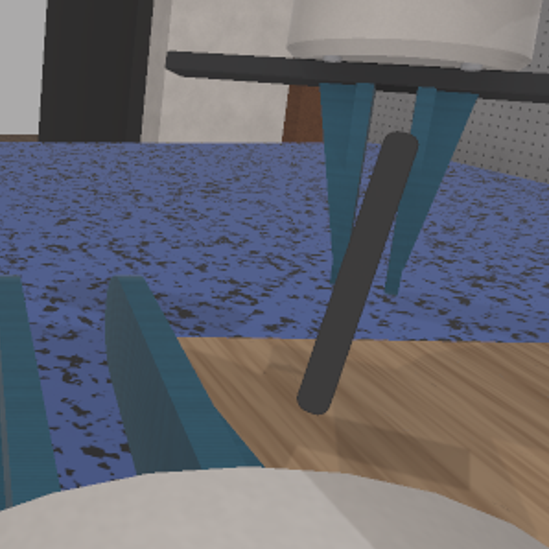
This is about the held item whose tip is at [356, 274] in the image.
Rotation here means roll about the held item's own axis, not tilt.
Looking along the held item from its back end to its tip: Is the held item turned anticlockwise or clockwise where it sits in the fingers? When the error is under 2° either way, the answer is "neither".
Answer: anticlockwise
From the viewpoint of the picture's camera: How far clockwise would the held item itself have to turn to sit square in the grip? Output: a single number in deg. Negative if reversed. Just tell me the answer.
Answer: -8
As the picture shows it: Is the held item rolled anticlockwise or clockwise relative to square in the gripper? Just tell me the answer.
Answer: clockwise
